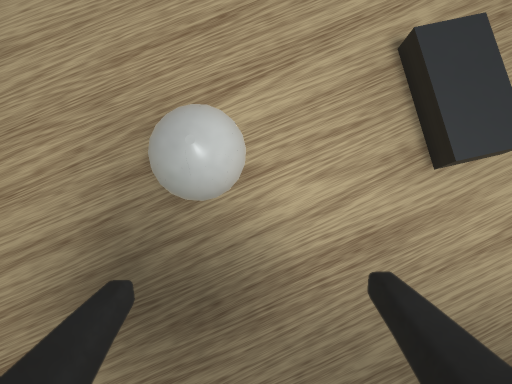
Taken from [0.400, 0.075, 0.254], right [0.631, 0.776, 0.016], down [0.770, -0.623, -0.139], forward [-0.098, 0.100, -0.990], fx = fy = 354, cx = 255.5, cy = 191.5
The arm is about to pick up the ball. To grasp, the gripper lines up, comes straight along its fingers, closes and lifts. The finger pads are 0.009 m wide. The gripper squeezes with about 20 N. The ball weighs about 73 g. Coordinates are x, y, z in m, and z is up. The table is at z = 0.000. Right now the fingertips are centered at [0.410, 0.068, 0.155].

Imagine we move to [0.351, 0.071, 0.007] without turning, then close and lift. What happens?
A finger catches its edge, and pushes it aside.

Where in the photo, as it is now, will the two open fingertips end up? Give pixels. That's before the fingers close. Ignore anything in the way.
[155, 191] and [247, 189]
